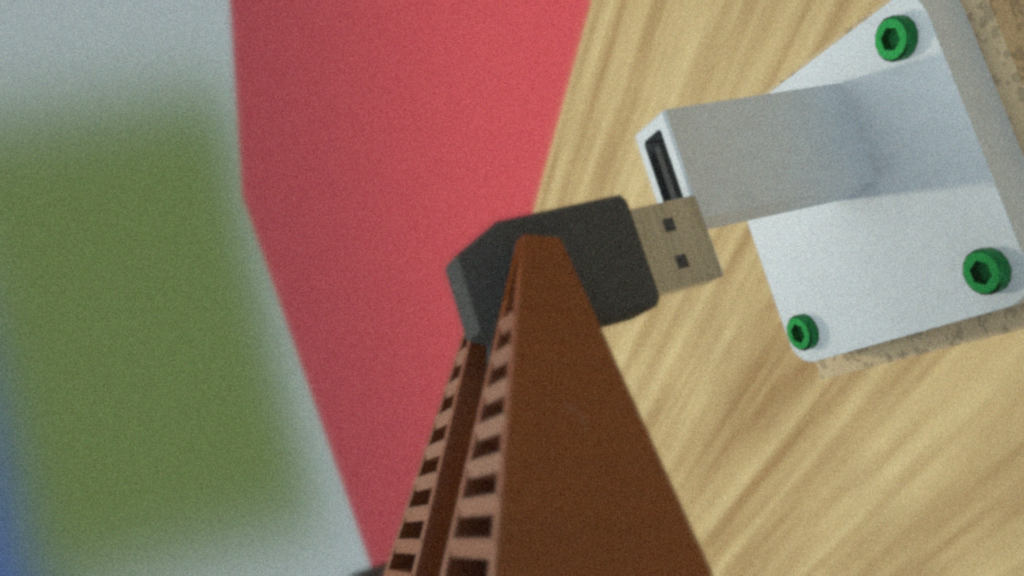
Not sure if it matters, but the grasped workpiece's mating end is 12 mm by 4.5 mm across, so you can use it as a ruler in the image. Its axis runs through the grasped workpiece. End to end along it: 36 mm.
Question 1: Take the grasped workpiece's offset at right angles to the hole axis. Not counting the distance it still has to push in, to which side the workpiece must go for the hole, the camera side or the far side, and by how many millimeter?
To the far side, 6.4 mm.
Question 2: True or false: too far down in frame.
True
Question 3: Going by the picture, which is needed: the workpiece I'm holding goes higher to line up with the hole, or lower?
higher
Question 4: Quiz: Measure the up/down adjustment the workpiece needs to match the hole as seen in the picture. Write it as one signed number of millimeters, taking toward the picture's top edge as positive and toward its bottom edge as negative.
+10.0 mm
